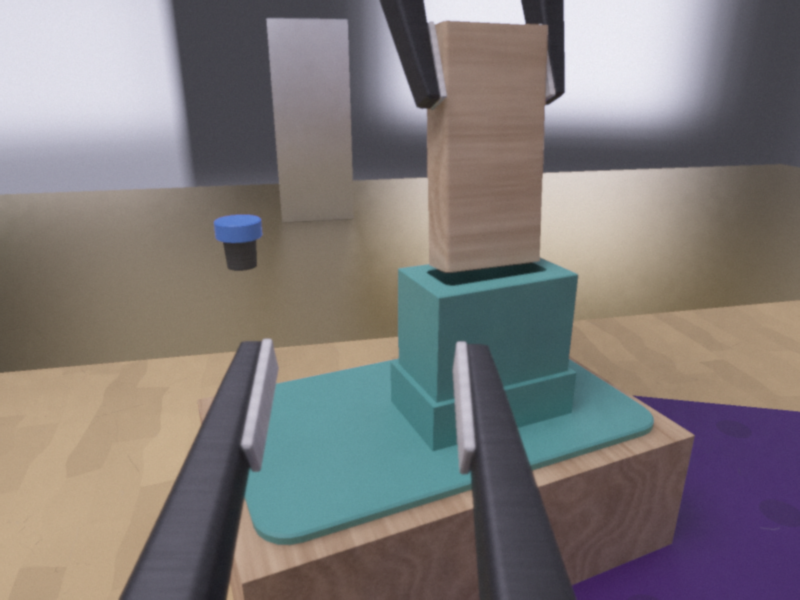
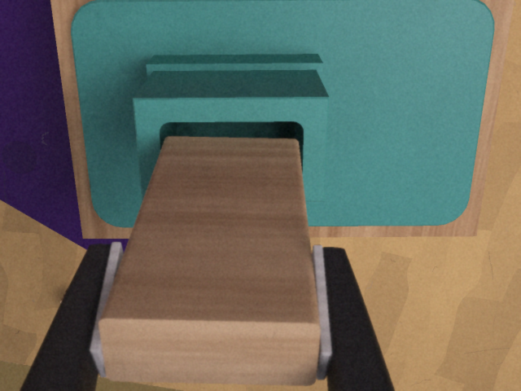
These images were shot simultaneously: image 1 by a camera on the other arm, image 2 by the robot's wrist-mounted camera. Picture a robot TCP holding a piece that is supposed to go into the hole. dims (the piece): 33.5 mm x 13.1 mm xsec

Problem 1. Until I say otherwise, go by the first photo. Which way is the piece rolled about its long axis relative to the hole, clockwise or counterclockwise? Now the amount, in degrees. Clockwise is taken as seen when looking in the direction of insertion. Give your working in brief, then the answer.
Across its tip, its midline runs from (436, 268) to (529, 257)
Matched to the hole, that would run from (437, 268) to (528, 257)
So it's rolled about 1° clockwise
Answer: 1° clockwise
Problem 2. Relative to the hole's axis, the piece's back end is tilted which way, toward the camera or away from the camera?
away
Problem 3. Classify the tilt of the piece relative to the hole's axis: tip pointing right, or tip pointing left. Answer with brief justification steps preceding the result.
Tip at (484, 262)
50 mm back along its center line: (486, 94)
If it were straight, that would be at (493, 94)
The difference has a component of 7.3 px left
At about 3.51 px/mm, that's 7.3 / 3.51 = 2.1 mm
Its back end leans asin(2.1 / 50) = 2° that way, so its tip points right
Answer: right
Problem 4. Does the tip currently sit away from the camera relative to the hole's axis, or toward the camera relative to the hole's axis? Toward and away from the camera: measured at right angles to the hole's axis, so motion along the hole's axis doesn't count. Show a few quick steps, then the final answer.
The first photo: tip at (484, 262), hole at (487, 270)
The second photo: tip at (231, 161), hole at (231, 152)
Let g be the gap along the axis, d the offset away from the first photo's camera, and s the offset to the right in the first photo
s ≈ -0.9 mm
In the first photo it looks 2.5 mm out along the axis: 0.95 g + 0.31 d = 2.5
In the second photo it looks 2.3 mm out along the axis: 0.33 g + 0.85 d - 0.41 s = 2.3
Solving: g = 2.2 mm, d = 1.4 mm
Answer: away
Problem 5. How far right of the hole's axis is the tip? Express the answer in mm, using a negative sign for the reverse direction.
-0.9
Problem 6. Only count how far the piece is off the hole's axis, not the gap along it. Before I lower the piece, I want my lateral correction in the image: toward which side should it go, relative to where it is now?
The right.
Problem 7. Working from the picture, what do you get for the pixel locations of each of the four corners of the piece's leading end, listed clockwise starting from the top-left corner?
(427, 264), (518, 253), (541, 260), (446, 272)
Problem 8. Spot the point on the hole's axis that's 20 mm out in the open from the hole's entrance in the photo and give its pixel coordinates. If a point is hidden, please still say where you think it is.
(490, 207)
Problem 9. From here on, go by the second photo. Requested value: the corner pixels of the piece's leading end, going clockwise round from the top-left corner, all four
(164, 136), (299, 138), (296, 185), (167, 182)
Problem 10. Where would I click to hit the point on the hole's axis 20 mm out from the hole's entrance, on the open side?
(229, 181)
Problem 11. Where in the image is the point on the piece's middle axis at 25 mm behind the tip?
(226, 211)
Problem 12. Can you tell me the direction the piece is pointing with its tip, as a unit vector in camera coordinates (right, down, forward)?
[0.02, -0.50, 0.87]
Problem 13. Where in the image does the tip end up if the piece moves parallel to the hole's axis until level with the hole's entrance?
(231, 158)
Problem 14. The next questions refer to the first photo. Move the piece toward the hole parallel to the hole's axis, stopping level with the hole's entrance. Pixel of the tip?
(484, 269)
